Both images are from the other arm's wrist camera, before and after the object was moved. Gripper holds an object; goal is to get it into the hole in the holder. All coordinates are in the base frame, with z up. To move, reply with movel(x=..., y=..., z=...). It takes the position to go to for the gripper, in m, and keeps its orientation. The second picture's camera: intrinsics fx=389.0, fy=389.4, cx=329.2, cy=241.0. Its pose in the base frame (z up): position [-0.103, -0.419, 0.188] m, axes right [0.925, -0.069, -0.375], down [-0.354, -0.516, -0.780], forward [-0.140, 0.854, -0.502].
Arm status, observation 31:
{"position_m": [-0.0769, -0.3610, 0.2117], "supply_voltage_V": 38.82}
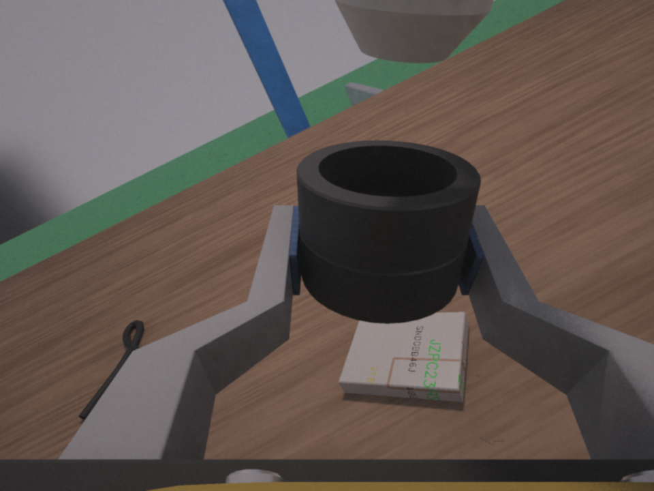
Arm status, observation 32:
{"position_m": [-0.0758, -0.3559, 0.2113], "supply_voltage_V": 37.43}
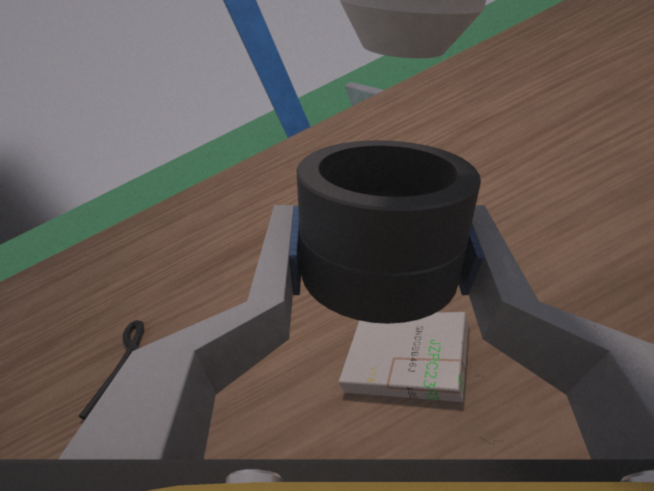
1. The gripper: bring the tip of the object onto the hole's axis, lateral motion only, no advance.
movel(x=-0.0775, y=-0.3588, z=0.2119)
